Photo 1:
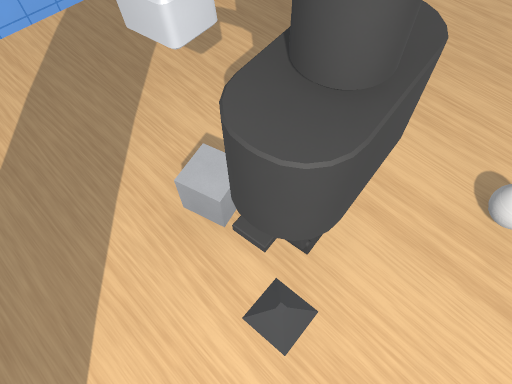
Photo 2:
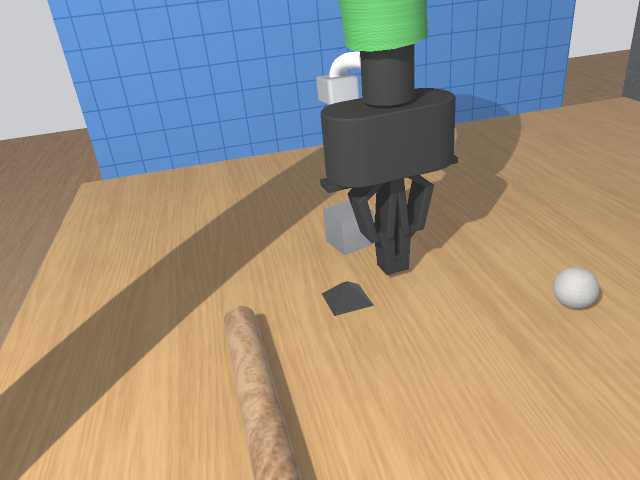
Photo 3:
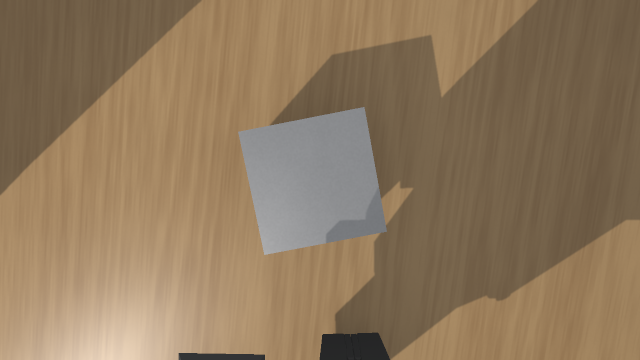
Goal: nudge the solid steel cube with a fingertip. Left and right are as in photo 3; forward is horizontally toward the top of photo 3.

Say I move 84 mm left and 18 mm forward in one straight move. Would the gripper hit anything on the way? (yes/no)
no
